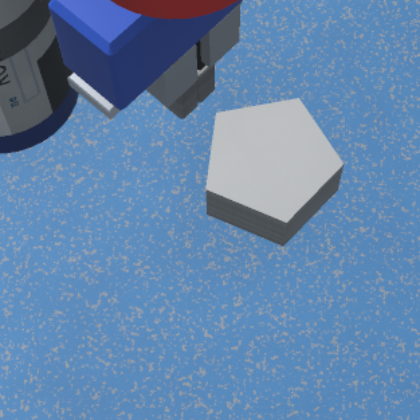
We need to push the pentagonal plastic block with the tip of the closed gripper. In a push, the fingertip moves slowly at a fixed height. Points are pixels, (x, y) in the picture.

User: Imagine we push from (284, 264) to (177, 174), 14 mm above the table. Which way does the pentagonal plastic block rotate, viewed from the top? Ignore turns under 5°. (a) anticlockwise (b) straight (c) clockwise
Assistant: c
